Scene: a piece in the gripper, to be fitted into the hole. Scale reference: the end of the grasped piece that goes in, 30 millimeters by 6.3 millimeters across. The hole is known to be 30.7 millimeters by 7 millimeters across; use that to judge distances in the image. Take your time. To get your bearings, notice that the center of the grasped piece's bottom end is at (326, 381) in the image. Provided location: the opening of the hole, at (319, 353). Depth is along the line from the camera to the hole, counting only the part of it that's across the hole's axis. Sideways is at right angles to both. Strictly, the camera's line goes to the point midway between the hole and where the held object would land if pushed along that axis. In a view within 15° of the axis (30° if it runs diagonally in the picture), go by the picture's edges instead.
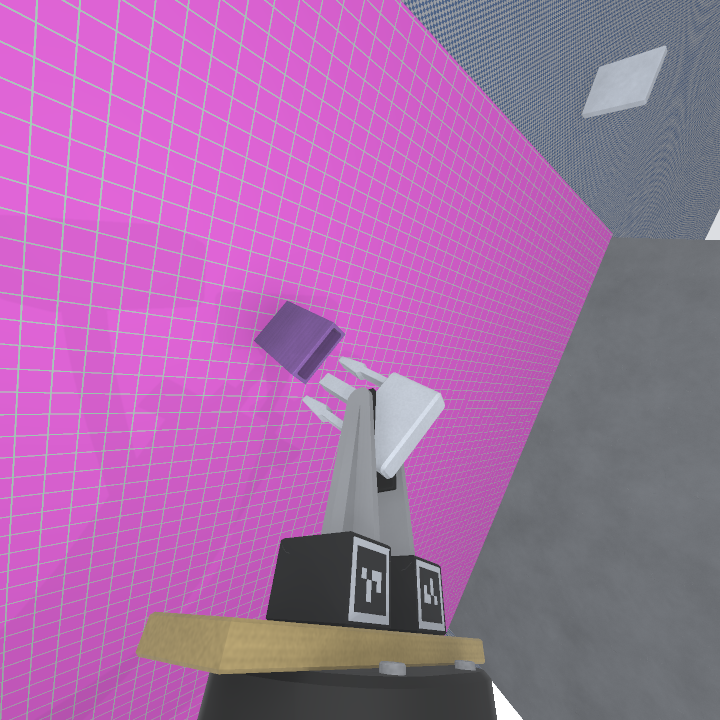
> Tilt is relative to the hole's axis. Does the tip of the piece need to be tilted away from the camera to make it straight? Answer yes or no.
yes

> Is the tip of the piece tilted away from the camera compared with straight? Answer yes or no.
no

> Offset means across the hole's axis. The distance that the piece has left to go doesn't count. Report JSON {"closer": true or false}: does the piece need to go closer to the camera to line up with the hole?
{"closer": false}

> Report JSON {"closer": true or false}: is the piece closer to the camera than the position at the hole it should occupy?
{"closer": true}

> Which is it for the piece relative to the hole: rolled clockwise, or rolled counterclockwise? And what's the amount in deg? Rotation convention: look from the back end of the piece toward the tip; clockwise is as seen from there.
clockwise, 10°

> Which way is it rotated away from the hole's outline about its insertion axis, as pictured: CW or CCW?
CW

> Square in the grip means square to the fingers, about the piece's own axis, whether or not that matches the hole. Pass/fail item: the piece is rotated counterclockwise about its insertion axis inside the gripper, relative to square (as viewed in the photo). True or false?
False

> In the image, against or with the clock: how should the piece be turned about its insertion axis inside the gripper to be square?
against the clock

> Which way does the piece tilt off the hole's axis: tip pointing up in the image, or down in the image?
down

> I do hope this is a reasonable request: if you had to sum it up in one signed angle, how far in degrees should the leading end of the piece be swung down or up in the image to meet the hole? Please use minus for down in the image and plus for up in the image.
+4°
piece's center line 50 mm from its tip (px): (411, 432)
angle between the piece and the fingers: 50°
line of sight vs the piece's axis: 43°
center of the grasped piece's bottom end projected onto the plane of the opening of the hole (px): (303, 363)
